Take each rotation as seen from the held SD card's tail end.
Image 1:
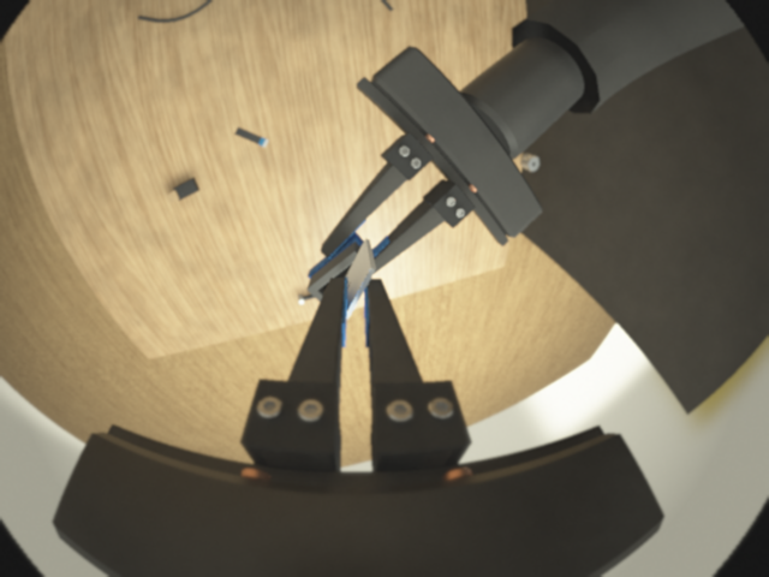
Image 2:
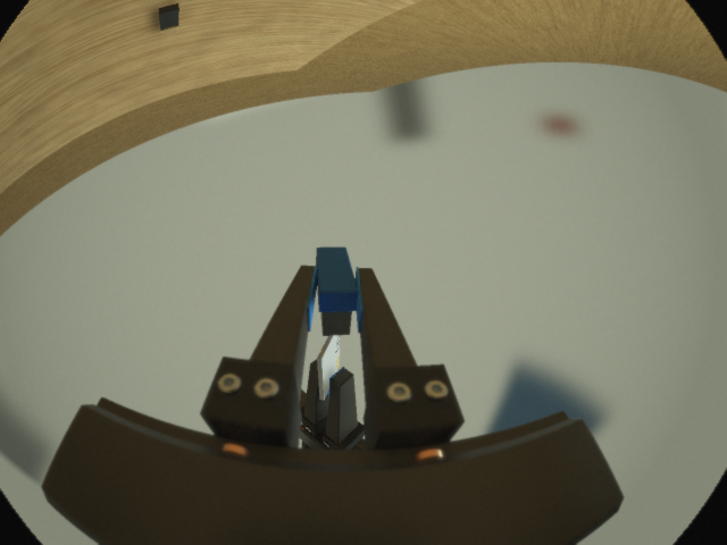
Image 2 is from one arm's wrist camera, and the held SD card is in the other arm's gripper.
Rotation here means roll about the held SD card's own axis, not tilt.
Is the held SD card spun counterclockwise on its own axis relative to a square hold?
no

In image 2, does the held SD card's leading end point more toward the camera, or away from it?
toward
